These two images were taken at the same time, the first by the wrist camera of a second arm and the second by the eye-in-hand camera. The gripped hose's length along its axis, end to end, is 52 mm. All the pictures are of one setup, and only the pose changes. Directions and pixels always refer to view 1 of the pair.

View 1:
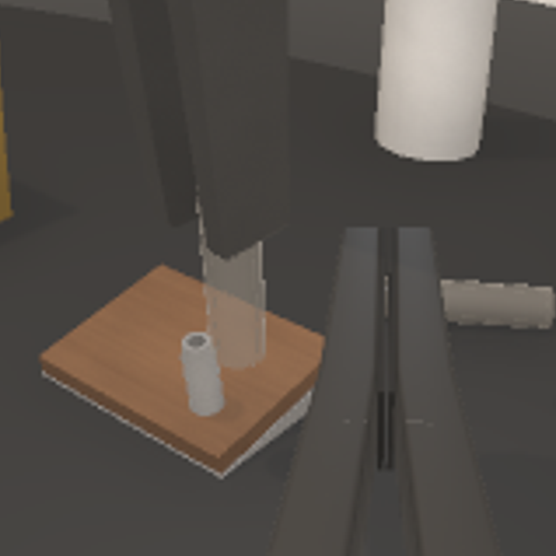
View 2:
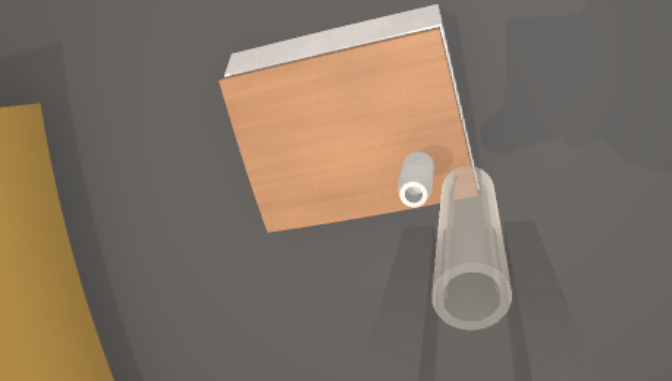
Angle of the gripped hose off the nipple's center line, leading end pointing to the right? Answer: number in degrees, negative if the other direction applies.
-3
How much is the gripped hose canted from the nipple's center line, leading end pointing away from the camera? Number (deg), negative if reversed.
-2
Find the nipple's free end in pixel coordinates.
(196, 341)

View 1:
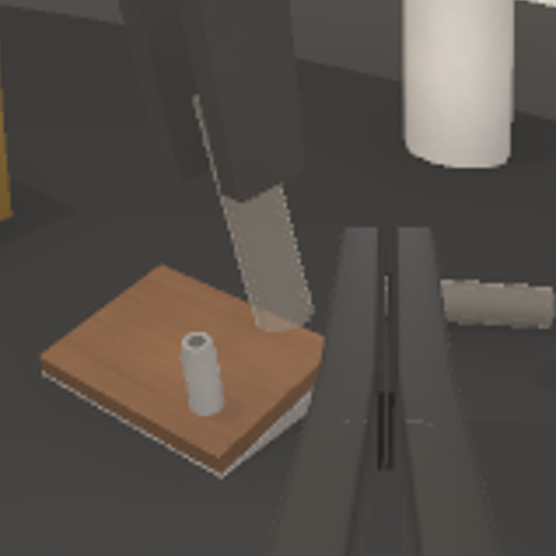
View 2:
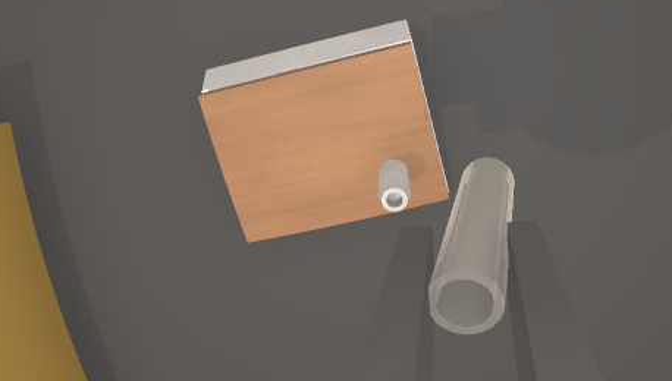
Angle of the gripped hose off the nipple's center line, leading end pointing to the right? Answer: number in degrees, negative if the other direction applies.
+8
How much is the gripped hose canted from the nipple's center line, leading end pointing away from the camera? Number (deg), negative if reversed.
-11
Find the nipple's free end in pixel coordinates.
(196, 341)

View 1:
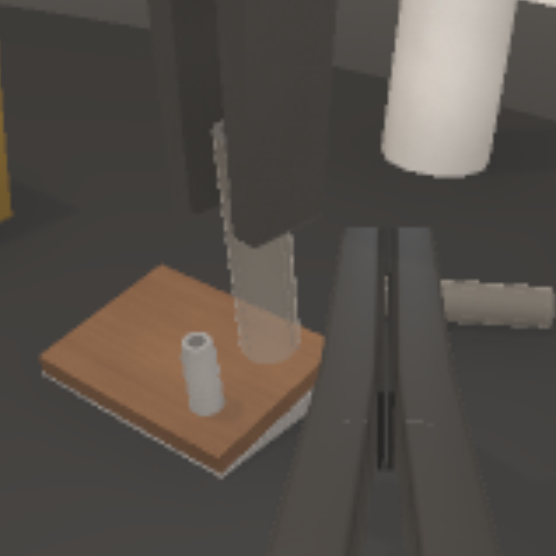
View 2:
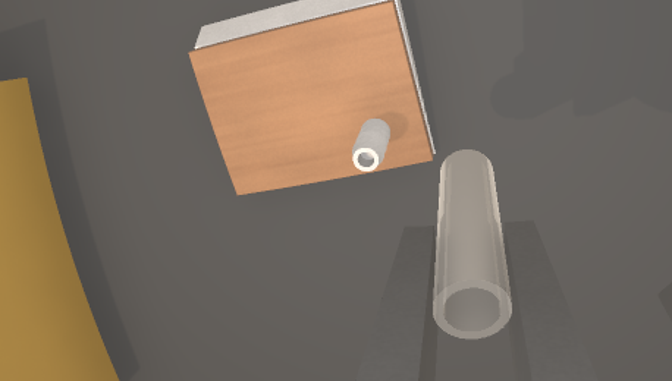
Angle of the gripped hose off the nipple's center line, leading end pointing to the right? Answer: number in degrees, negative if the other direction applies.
0
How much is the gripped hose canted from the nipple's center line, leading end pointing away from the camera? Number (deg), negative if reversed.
0
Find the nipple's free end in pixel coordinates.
(196, 341)

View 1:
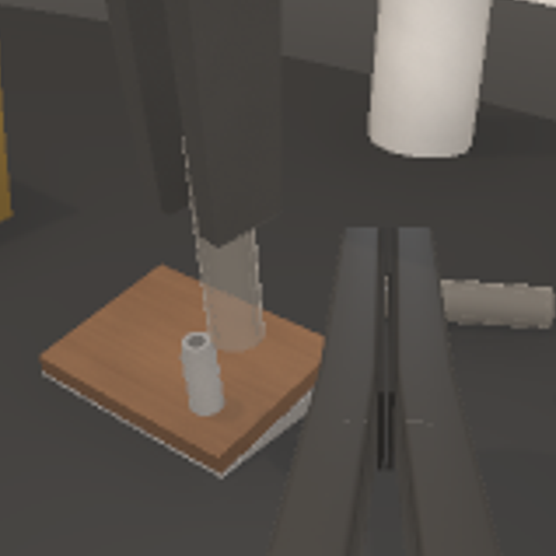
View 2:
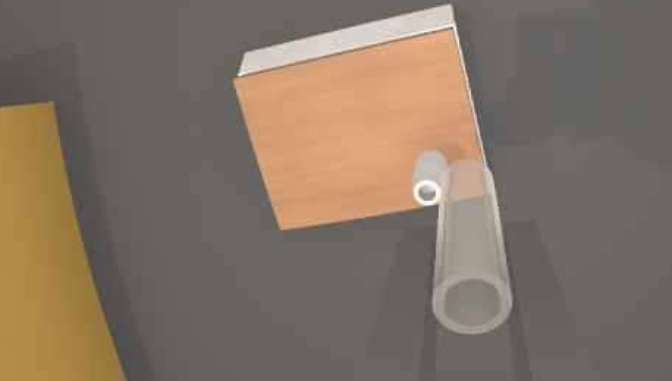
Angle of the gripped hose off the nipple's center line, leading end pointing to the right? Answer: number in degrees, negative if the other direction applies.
-1
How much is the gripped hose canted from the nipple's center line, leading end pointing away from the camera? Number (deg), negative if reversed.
+1
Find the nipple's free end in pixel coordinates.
(196, 341)

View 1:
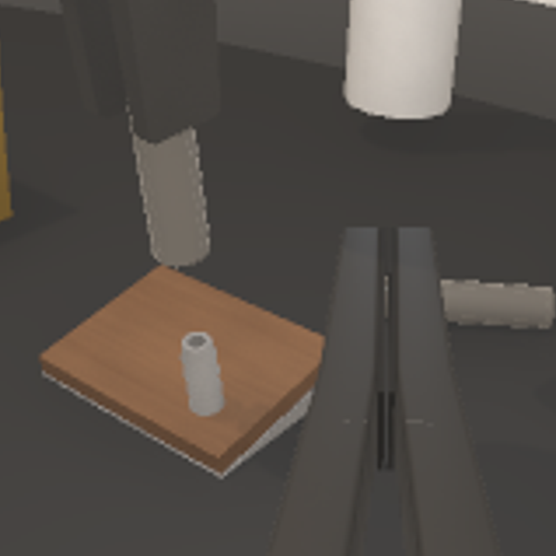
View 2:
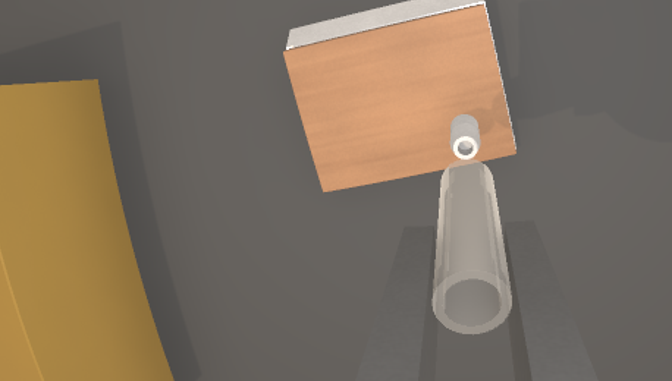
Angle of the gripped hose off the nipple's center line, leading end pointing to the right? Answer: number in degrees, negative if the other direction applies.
0
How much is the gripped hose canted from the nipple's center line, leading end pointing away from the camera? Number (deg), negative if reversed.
0
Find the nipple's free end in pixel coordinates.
(196, 341)

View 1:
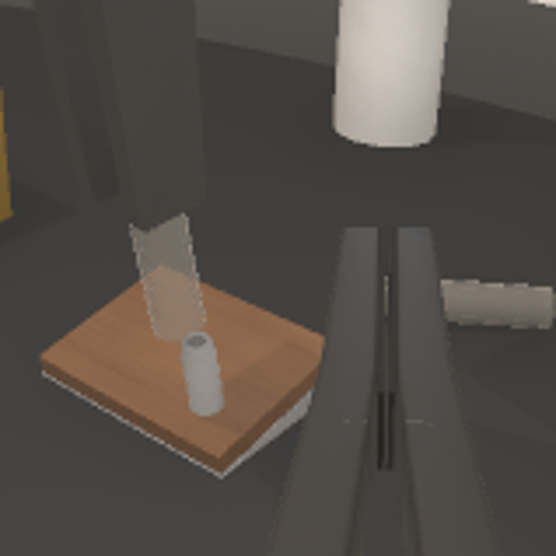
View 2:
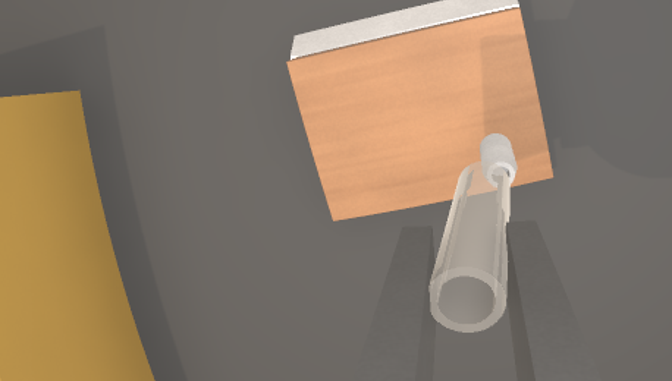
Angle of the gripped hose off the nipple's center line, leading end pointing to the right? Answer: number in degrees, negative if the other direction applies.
+2
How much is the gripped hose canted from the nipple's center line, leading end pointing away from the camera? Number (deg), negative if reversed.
-5
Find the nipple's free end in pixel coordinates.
(196, 341)
